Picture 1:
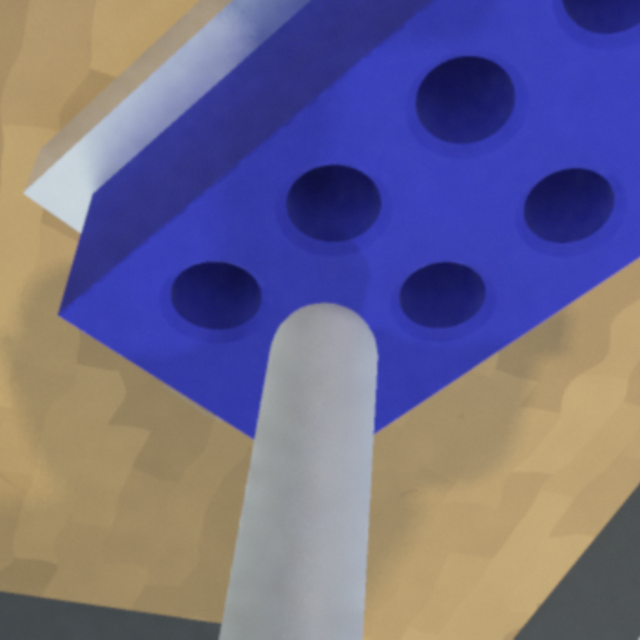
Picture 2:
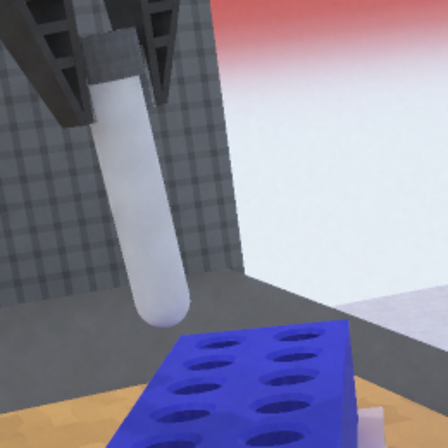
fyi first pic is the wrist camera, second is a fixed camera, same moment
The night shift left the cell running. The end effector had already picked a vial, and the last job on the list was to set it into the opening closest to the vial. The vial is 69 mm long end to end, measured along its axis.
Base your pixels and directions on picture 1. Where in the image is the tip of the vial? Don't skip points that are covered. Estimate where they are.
(328, 321)
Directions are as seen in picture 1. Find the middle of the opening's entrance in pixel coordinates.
(334, 210)
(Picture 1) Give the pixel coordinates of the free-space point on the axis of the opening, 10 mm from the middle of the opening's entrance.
(336, 251)
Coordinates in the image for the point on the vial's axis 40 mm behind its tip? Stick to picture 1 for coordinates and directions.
(297, 587)
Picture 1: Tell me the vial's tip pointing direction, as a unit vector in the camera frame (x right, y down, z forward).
[0.00, -0.60, 0.80]
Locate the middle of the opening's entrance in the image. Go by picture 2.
(183, 412)
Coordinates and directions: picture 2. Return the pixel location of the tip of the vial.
(168, 325)
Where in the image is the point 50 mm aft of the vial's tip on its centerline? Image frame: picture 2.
(118, 119)
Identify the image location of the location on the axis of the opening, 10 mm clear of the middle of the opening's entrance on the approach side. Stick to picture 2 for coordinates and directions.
(177, 374)
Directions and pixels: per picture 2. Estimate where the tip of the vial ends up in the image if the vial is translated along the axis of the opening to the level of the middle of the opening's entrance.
(182, 414)
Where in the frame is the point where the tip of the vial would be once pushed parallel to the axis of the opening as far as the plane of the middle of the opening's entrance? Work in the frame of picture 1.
(324, 218)
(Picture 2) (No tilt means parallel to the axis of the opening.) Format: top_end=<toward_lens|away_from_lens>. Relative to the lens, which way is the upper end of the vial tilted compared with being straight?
top_end=toward_lens
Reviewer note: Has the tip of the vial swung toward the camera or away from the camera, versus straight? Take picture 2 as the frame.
The tip has swung 3° away from the camera.
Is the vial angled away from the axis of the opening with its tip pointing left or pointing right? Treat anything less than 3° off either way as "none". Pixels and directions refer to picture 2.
Right
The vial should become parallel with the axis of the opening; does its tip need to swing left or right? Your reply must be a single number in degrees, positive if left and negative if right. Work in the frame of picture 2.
5
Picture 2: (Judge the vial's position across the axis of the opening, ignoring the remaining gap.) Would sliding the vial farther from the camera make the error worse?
No
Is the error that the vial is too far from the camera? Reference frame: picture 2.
No
